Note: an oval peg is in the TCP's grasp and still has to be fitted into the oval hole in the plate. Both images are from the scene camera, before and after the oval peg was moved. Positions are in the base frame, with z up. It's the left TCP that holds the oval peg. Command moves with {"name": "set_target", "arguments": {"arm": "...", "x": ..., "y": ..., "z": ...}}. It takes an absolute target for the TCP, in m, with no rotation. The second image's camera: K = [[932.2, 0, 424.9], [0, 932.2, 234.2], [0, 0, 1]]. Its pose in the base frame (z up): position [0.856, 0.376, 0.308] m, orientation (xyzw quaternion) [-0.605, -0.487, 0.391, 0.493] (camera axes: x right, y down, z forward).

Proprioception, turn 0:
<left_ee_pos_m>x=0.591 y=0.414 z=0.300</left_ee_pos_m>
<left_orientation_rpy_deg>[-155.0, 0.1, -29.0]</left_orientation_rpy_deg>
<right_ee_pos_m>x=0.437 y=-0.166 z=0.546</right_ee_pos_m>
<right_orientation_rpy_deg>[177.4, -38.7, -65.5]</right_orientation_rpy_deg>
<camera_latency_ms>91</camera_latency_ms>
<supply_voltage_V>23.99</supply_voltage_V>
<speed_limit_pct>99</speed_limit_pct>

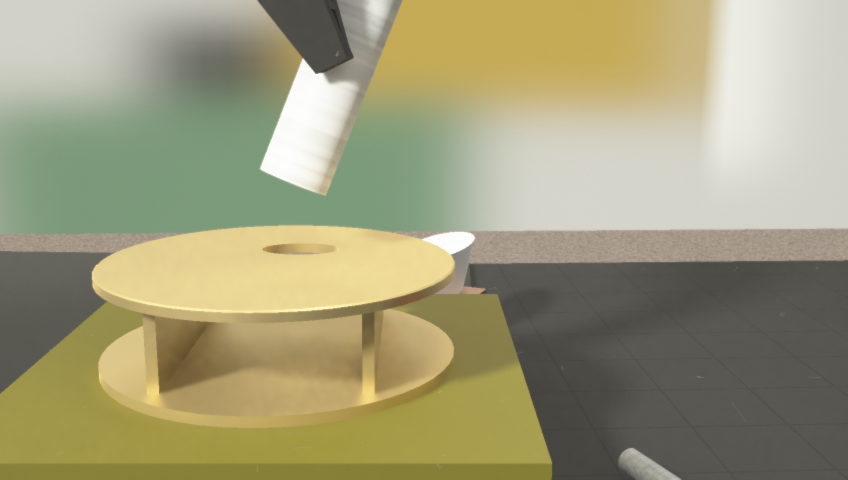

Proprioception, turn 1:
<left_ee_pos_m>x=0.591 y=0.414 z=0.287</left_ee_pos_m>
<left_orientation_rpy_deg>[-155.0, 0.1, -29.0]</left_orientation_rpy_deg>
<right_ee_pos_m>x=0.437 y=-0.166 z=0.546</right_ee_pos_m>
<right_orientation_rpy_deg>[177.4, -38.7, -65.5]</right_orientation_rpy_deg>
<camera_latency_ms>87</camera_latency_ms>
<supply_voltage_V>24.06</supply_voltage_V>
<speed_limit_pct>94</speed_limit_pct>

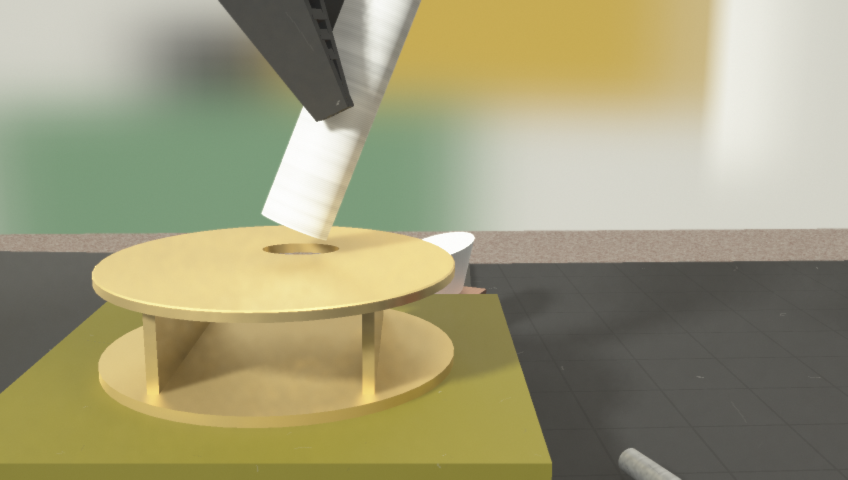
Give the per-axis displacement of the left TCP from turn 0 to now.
x=0.000 y=0.000 z=-0.013

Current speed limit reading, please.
94%
